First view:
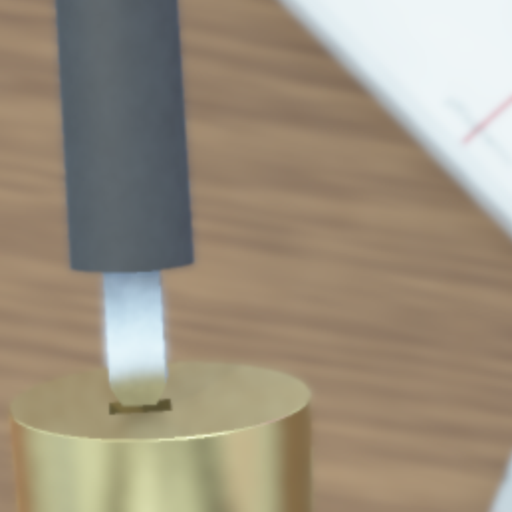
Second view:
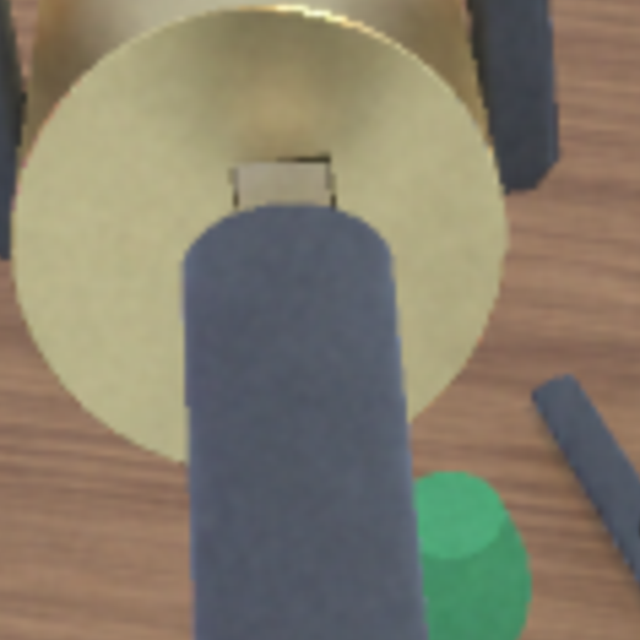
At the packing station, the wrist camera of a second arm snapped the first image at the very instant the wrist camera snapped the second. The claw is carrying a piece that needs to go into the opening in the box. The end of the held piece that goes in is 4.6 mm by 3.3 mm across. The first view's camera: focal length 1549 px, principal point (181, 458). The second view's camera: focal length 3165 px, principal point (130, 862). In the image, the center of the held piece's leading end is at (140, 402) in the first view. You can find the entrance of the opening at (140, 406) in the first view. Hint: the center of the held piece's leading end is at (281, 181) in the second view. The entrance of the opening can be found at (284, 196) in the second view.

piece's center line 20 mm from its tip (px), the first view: (126, 162)
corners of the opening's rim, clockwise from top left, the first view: (109, 402), (170, 398), (172, 410), (109, 414)
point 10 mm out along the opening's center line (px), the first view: (133, 290)
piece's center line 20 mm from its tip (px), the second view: (291, 337)
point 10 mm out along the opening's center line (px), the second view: (288, 270)
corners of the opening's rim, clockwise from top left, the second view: (229, 167), (330, 154), (338, 224), (238, 237)
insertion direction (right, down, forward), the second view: [0.02, -0.55, 0.84]
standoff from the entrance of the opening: 0.7 mm
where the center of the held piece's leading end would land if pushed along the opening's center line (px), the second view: (281, 176)
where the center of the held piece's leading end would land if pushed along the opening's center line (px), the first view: (140, 410)
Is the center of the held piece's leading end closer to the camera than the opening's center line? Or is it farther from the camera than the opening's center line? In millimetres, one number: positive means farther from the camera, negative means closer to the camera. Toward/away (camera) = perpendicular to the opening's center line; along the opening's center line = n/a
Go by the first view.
-1.1
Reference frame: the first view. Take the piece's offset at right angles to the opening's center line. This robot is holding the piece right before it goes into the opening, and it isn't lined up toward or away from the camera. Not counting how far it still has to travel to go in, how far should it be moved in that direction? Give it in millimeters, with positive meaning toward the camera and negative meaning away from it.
-1.1 mm
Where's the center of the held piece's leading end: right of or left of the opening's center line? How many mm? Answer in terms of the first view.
0.0 mm
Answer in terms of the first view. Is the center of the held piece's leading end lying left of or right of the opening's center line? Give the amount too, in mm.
0.0 mm
